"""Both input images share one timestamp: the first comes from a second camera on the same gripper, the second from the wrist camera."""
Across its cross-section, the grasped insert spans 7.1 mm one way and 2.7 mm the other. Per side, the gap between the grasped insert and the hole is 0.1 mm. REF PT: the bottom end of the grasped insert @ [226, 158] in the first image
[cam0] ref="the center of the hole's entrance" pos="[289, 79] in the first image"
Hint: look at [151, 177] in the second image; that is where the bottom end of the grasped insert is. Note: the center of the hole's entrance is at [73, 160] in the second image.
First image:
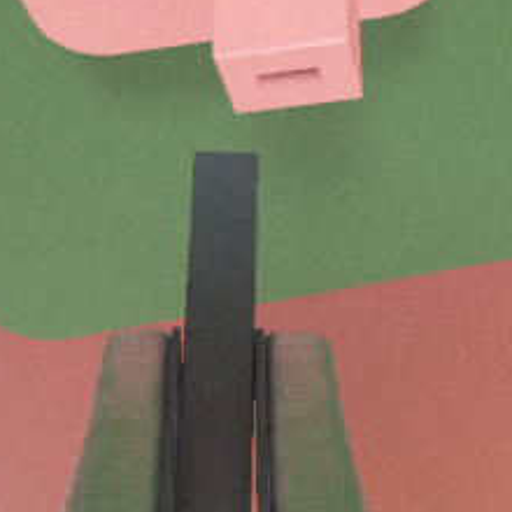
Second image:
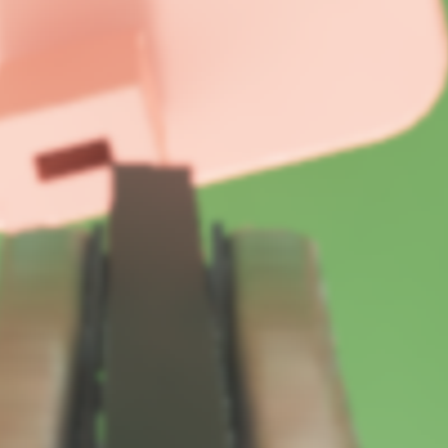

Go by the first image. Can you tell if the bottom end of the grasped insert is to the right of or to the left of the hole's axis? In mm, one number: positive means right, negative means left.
-7
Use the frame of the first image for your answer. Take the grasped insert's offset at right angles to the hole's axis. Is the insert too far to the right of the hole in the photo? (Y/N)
N
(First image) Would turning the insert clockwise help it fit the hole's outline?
No.
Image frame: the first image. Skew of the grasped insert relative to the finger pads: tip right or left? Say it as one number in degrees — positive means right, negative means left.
+1
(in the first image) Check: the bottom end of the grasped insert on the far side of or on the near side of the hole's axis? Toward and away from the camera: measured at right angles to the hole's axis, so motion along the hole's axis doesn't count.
Far side
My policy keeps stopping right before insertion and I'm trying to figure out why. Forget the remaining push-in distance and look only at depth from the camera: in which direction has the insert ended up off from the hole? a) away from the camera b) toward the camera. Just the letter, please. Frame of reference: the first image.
a
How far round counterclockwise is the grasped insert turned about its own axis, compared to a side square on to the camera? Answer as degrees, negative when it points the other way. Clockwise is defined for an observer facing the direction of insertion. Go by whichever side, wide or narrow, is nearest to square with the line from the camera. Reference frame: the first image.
+1
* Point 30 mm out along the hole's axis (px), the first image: [289, 313]
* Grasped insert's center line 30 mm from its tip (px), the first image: [216, 415]
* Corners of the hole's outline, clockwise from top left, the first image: [255, 75], [318, 67], [322, 83], [260, 91]
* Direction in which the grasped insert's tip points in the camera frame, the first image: [0.03, -0.81, 0.58]
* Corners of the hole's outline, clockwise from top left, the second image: [30, 154], [109, 135], [117, 165], [38, 185]
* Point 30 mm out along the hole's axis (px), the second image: [60, 279]
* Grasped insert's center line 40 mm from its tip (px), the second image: [161, 376]
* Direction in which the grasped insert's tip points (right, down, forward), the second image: [-0.03, -0.16, 0.99]
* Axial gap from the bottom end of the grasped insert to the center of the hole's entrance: 10 mm
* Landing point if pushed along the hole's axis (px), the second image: [149, 143]
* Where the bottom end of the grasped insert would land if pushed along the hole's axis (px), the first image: [228, 86]
